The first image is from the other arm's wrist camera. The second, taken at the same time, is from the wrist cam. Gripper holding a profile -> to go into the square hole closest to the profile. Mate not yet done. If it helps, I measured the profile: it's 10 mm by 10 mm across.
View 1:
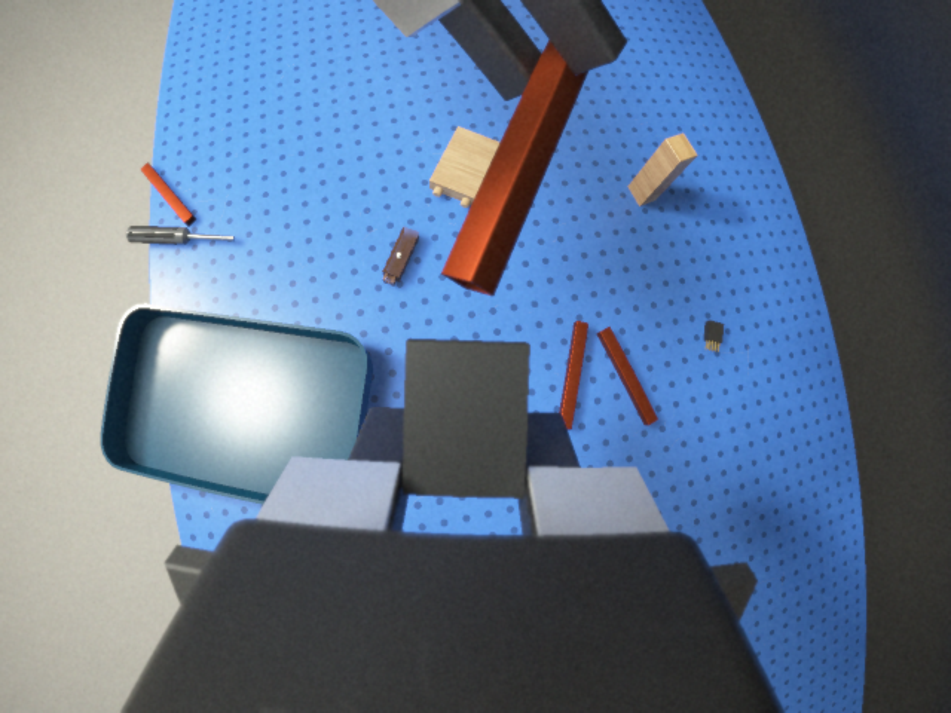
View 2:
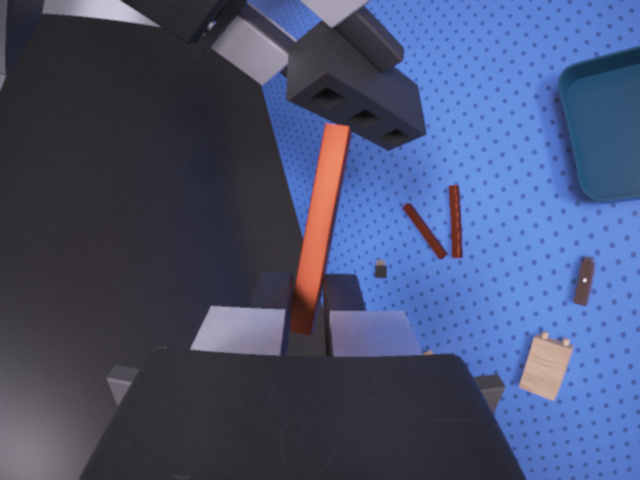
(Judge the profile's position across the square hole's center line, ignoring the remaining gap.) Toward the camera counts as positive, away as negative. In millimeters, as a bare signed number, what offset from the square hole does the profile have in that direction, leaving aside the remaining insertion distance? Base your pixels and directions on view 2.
-2.9
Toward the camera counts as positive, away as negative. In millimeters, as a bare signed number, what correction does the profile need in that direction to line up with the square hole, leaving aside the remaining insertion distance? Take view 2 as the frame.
2.9
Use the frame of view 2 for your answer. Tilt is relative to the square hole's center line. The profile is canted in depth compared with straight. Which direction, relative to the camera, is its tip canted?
Toward the camera
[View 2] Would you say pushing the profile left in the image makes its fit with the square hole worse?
No
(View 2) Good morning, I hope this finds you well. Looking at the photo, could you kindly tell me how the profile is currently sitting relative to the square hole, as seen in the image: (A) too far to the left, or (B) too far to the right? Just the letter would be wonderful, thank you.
B
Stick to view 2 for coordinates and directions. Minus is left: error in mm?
4.1 mm
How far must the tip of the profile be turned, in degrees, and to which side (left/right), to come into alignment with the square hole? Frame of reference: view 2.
12 degrees, left
